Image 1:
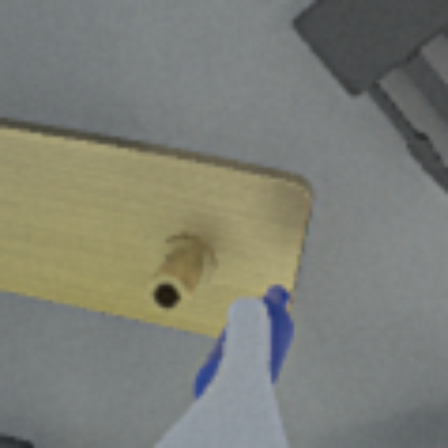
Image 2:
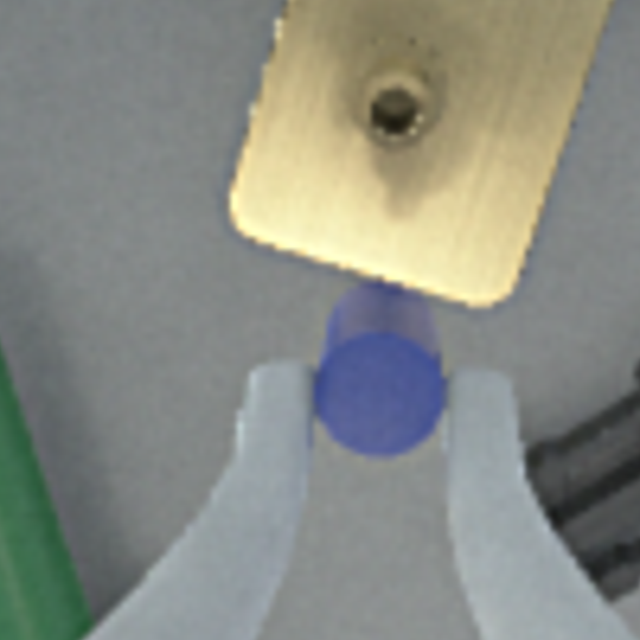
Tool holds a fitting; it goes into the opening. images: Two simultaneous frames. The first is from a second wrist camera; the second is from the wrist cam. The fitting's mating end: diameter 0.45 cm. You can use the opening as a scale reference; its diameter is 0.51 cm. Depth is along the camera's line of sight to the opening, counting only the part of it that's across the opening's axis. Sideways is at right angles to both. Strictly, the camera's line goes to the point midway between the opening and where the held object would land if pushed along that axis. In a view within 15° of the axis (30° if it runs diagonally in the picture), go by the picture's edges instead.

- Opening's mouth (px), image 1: [166, 296]
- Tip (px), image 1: [277, 295]
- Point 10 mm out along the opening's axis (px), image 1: [153, 317]
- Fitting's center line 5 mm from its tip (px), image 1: [272, 306]
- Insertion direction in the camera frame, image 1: [0.13, -0.47, 0.87]
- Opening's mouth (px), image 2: [394, 111]
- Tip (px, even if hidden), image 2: [383, 303]
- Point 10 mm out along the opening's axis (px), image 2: [394, 126]
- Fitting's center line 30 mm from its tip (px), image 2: [380, 371]
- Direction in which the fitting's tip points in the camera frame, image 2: [0.01, -0.30, 0.95]
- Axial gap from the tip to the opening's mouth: 0.3 mm
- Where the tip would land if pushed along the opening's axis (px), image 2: [383, 302]
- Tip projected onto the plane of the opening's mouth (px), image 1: [278, 295]

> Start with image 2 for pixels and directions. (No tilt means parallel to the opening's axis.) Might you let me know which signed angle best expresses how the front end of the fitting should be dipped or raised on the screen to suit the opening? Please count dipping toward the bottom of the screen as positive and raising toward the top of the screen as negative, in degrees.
-4°

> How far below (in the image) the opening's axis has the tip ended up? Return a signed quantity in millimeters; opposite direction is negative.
21.0
